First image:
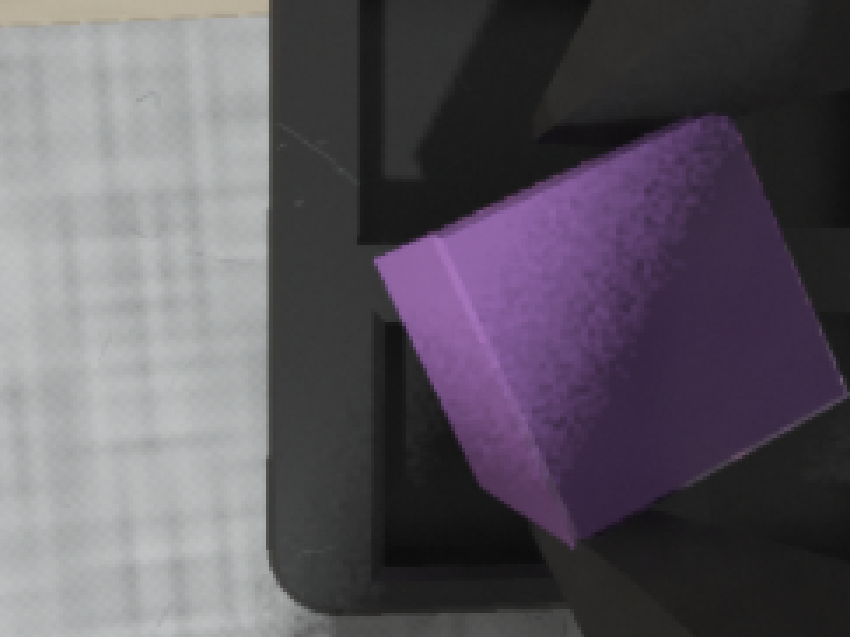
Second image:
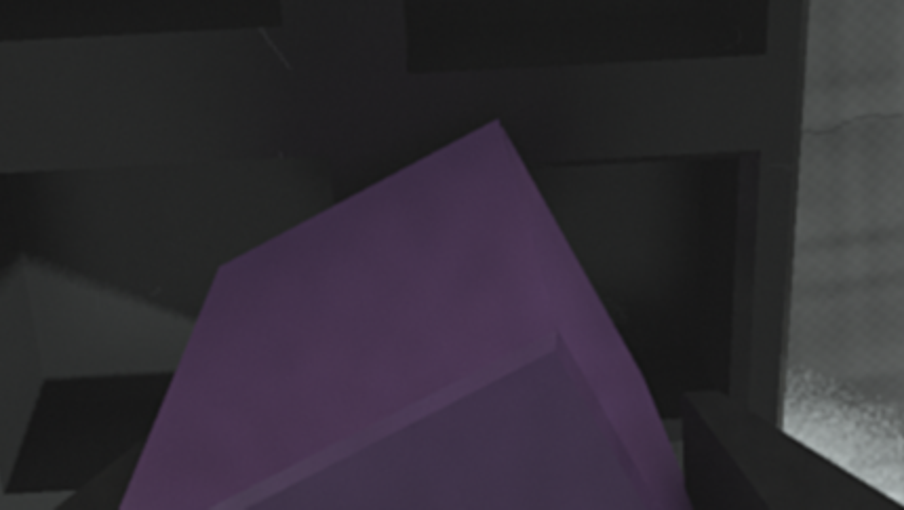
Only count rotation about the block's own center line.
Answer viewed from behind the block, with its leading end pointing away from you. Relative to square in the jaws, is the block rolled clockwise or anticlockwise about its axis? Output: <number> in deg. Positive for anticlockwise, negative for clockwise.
26
